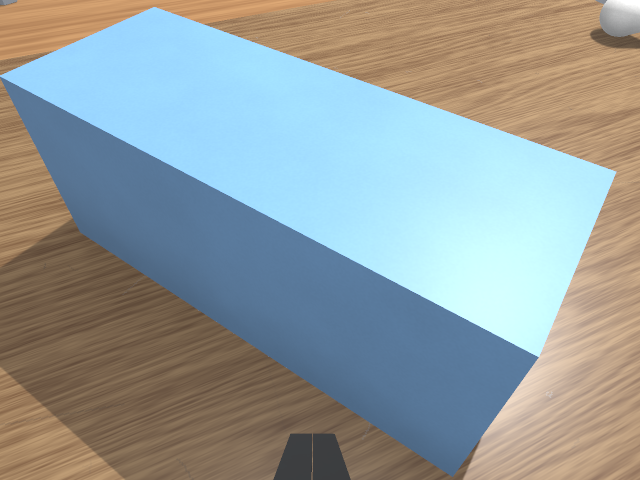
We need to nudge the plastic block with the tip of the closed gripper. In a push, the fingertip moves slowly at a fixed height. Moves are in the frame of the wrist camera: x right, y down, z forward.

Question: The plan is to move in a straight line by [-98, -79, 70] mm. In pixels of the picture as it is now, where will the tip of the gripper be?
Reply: [33, 132]

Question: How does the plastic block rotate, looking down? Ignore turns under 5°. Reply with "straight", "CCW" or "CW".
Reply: straight

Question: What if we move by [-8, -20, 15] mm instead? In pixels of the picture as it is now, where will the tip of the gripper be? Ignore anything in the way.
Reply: [278, 332]

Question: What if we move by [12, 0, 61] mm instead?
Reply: [352, 367]

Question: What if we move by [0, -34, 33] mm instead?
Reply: [314, 268]

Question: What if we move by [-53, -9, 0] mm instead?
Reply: [50, 402]
